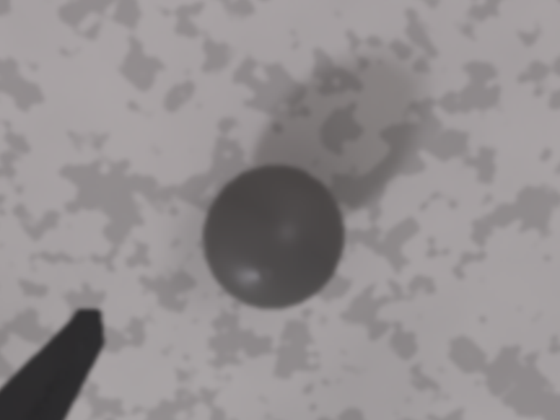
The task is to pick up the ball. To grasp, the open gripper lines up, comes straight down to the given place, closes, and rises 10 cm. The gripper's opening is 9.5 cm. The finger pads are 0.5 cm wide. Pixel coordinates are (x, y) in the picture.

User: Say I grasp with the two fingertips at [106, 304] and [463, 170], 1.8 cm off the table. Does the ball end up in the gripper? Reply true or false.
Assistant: true
